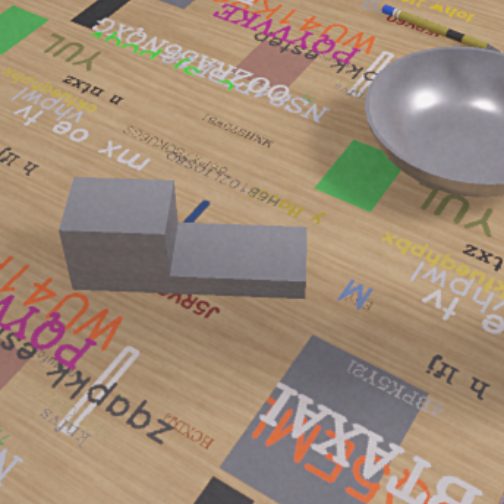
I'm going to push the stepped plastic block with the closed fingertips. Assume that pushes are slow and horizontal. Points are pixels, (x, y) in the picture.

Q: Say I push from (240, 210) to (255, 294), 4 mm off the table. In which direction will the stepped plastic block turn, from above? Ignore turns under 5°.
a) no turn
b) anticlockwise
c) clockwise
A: c
